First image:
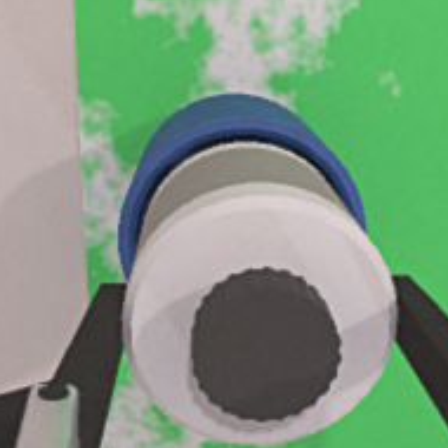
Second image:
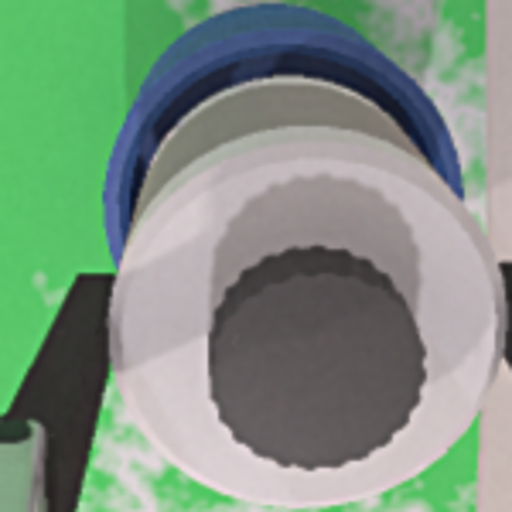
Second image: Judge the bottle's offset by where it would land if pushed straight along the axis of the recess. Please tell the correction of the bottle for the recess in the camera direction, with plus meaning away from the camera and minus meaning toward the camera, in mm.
-1.2 mm
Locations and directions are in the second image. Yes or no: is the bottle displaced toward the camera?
No
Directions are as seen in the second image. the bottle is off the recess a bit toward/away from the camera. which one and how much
away, 1.2 mm
